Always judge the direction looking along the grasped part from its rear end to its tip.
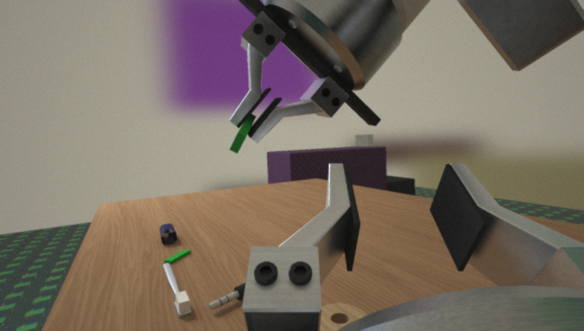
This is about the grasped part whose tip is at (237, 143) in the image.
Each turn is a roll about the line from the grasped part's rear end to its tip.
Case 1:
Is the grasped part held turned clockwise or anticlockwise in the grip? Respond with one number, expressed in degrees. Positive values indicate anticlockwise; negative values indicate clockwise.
-13
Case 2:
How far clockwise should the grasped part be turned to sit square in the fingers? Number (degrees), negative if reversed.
-13
